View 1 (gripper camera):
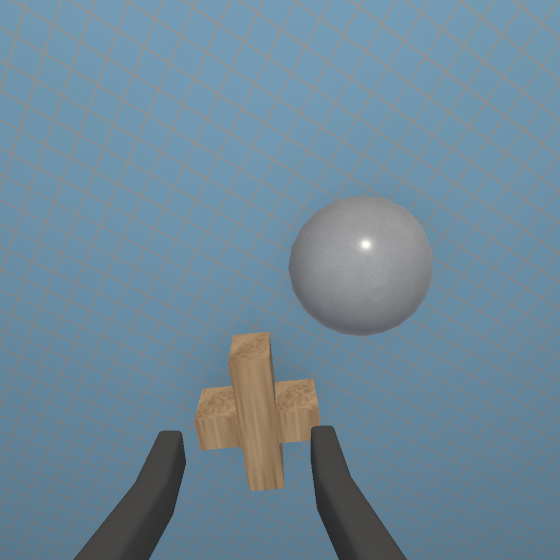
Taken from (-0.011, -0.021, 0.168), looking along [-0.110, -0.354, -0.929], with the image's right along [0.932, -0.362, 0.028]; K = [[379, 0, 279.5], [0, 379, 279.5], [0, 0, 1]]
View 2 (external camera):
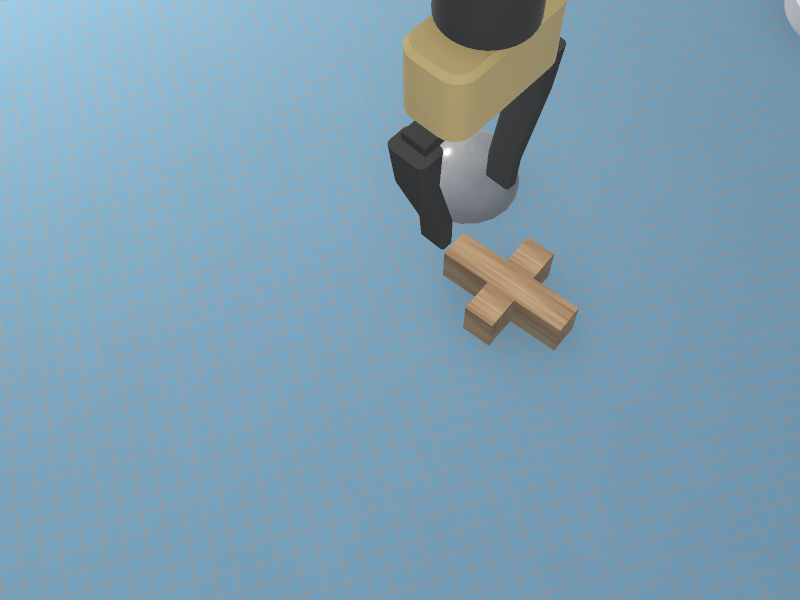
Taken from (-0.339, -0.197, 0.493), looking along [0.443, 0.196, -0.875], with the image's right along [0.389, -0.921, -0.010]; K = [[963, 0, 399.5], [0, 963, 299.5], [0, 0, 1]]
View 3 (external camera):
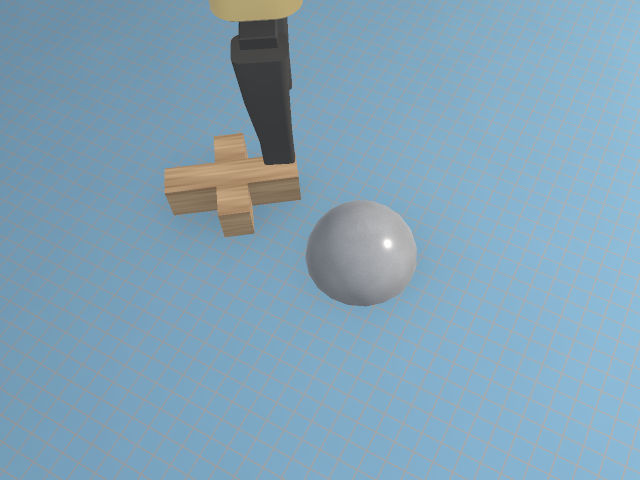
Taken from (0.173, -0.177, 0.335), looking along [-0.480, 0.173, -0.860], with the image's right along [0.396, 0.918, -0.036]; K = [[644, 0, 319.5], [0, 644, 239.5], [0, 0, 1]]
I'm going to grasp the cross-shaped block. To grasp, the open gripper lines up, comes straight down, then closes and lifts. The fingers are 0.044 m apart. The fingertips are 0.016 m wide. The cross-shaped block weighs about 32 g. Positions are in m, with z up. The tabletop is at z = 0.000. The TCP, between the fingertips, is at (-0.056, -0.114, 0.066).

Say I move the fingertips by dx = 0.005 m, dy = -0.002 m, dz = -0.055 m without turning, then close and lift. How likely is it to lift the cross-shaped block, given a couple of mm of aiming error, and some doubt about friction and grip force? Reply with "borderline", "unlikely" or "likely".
likely

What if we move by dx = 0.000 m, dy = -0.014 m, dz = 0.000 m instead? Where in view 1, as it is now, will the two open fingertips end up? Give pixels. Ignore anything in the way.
(201, 476) and (323, 471)

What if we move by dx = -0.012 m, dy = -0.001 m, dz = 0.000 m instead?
(153, 460) and (278, 456)

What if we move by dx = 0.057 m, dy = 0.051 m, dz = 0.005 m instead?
(284, 266) and (444, 263)

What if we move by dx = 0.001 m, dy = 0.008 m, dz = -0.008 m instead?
(180, 414) and (302, 411)

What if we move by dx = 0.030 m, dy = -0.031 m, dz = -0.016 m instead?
(293, 450) and (400, 447)

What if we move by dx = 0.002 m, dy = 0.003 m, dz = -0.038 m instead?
(202, 374) and (302, 371)
